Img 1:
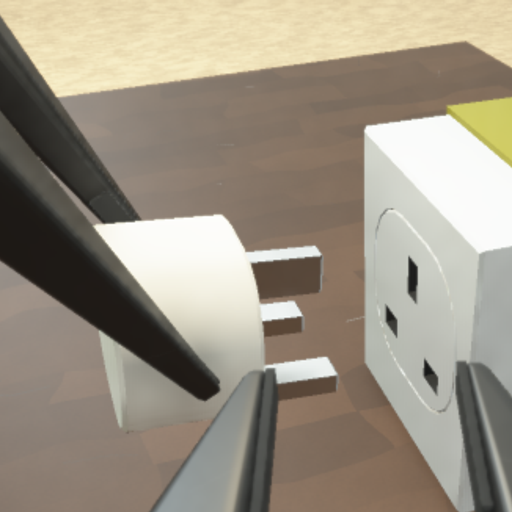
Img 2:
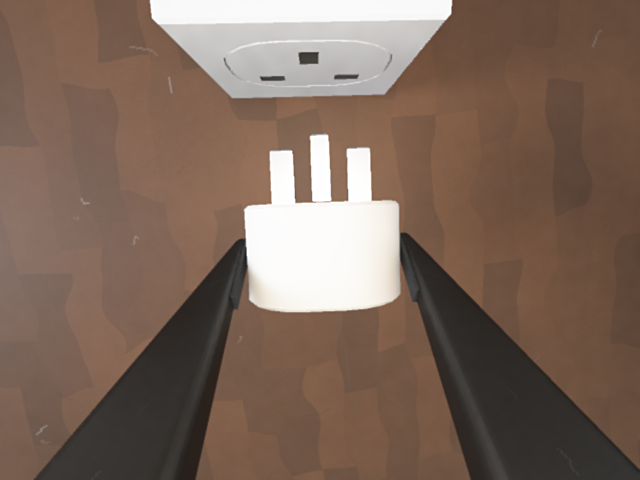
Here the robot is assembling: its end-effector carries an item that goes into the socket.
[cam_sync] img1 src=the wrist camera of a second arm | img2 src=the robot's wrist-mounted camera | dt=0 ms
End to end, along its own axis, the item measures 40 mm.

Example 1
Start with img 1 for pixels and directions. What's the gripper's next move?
Tilt the item's tail end 4° toward the bottom of the picture and 3° to the far side, pivoting on its leading end. Move the item 5.3 mm toward the bottom of the picture and 6.0 mm to the far side. Then push it straight in.
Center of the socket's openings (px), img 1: (411, 310)
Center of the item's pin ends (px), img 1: (318, 303)
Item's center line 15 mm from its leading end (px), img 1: (242, 312)
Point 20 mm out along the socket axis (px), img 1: (320, 329)
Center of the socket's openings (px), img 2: (309, 67)
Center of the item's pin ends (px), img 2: (319, 143)
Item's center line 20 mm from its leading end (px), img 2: (322, 219)
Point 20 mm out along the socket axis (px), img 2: (312, 143)
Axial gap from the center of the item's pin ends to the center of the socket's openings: 20.8 mm
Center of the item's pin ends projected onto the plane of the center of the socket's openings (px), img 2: (316, 57)
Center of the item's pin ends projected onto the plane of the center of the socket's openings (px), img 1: (416, 283)
